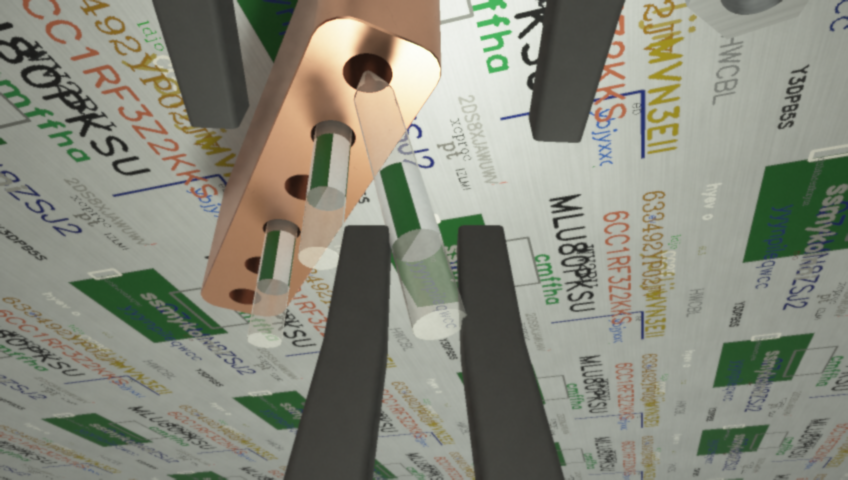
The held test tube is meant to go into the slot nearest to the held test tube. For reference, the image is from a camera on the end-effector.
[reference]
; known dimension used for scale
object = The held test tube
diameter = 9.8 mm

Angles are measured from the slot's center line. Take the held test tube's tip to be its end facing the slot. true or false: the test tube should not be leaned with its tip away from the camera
true

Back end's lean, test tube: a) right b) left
a
